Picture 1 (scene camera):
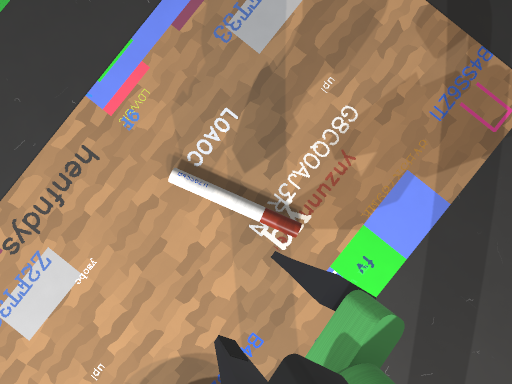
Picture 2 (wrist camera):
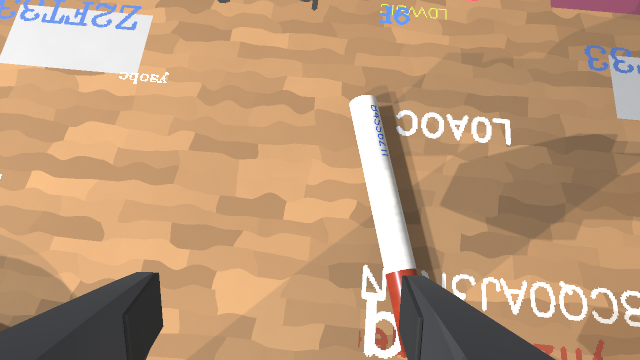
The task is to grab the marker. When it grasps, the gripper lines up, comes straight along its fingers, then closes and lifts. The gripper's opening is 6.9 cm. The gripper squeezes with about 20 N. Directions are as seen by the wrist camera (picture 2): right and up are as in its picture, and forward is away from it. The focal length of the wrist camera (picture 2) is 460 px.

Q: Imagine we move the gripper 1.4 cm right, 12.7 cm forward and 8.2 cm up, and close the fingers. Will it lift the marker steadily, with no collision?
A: No.
